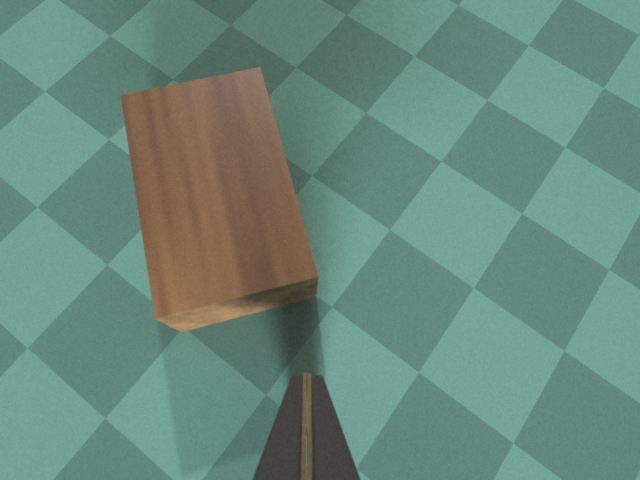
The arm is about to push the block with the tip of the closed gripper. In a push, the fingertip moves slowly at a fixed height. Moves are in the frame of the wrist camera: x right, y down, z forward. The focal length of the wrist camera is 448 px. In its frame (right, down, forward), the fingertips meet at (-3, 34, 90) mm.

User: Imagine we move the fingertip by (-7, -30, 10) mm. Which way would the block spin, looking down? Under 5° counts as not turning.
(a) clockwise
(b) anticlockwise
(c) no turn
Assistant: b

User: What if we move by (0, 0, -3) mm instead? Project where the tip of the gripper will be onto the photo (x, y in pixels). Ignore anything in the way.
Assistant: (306, 413)

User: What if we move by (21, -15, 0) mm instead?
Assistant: (410, 332)
